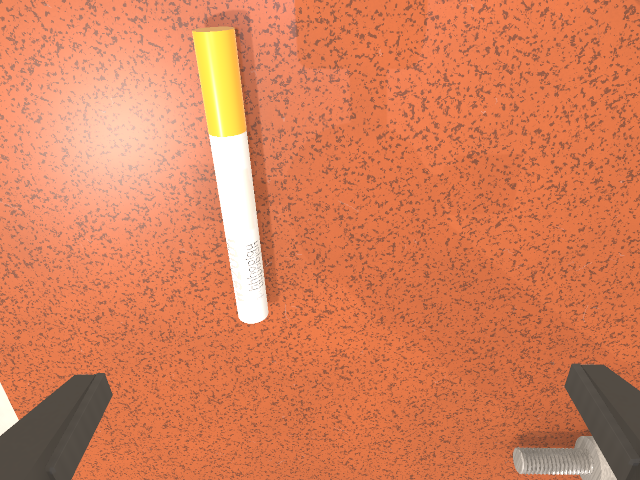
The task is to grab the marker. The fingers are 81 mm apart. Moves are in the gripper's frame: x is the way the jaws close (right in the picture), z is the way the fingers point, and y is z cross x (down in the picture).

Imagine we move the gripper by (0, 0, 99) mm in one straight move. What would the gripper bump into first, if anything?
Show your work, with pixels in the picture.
Path of the gripper's tip: (335, 378) to (329, 168)
Height above the table: 145 mm to 46 mm
Nothing is in the way.
Answer: Nothing
